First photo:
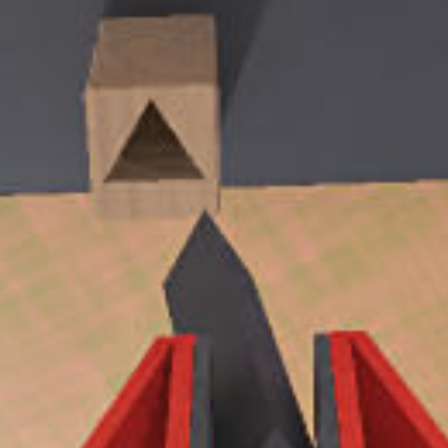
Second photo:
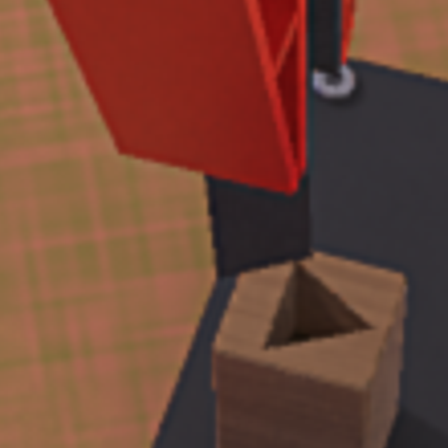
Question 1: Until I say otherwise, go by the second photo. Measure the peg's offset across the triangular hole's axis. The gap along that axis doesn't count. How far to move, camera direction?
5.0 mm away from the camera.

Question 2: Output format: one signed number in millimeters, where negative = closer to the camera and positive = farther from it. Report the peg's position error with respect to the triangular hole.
-5.0

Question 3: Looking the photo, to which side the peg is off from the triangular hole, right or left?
Left

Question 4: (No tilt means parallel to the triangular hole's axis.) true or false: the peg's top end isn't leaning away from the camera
true
